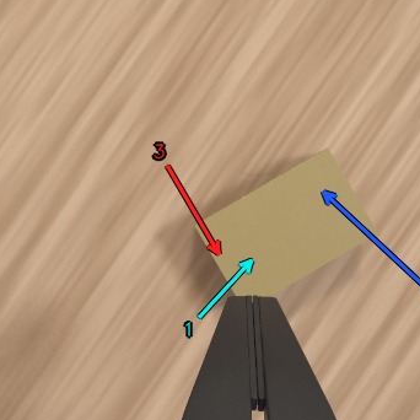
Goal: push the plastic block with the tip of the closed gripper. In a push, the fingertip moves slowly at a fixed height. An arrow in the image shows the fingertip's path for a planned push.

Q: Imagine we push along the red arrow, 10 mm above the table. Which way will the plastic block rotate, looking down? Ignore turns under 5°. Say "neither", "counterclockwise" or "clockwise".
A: counterclockwise
